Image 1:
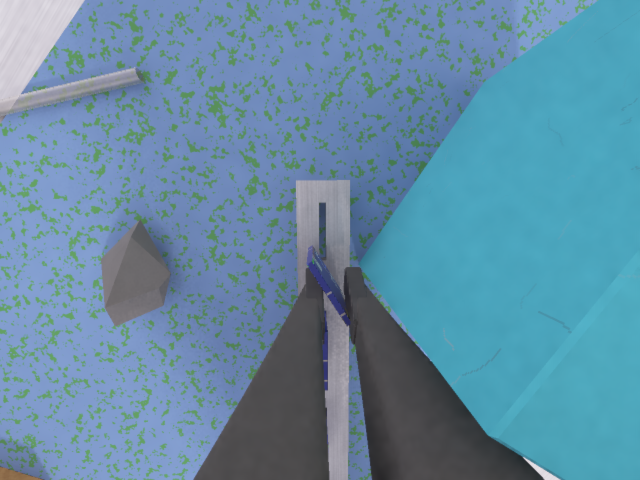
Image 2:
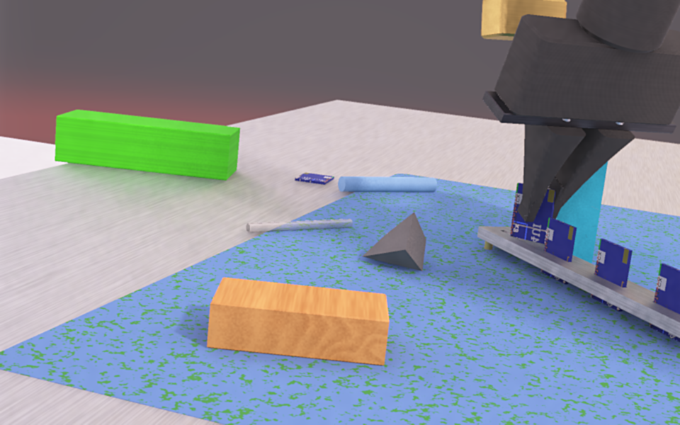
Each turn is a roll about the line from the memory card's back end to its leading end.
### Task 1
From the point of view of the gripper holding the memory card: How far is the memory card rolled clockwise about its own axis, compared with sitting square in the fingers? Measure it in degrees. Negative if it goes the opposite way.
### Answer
-32
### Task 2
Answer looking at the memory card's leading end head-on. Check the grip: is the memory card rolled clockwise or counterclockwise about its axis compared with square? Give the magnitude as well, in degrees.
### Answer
clockwise, 32°
